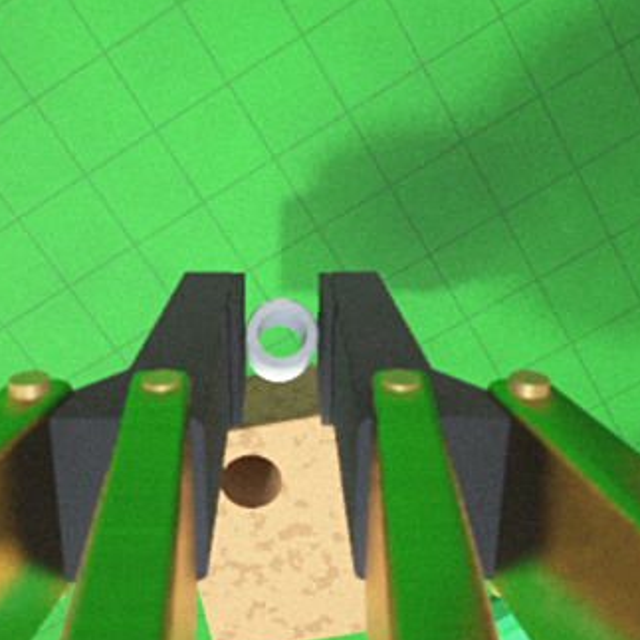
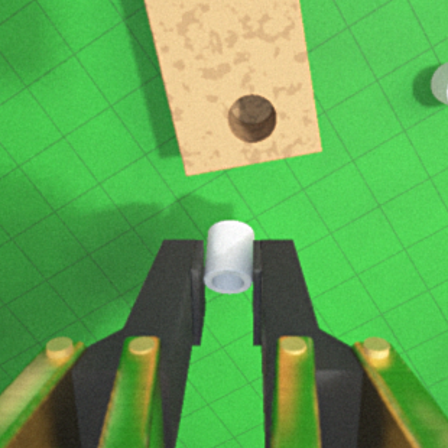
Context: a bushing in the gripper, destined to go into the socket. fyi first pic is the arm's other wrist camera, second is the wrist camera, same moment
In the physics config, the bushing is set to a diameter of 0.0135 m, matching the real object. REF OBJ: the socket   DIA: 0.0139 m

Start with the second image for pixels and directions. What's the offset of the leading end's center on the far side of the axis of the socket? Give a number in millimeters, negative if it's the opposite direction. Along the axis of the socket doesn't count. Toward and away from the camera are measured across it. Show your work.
The second image: leading end at x=231, y=234, socket at x=252, y=119
The first image: leading end at x=279, y=347, socket at x=251, y=481
Let g be the gap along the axis, d the offset away from the second image's camera, and s the offset to the right in the second image
s ≈ -4.8 mm
In the second image it looks 33.4 mm out along the axis: 0.2 g + 0.98 d + 0.07 s = 33.4
In the first image it looks -26.7 mm out along the axis: 0.53 g - 0.84 d + 0.03 s = -26.7
Solving: g = 3.4 mm, d = 33.7 mm
So: 33.7
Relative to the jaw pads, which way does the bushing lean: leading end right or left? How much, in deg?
Right, 2 degrees
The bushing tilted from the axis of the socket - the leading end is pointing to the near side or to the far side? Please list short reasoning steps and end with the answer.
If it were straight, the bushing would be seen about 24° from end-on
It's seen about 55° from end-on
Its rear end leans 55 - 24 = 31° to the far side, so its leading end points to the near side
So: Near side
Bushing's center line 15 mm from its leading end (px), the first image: x=281, y=334
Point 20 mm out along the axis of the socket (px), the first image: x=247, y=537
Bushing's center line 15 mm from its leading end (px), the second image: x=228, y=279
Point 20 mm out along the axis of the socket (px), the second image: x=252, y=135
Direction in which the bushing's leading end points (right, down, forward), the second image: [0.04, -0.78, 0.63]
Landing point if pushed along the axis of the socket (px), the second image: x=231, y=229
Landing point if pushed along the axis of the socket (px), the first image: x=279, y=340
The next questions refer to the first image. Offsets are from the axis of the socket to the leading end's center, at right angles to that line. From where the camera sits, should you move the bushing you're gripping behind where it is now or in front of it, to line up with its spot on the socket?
Behind
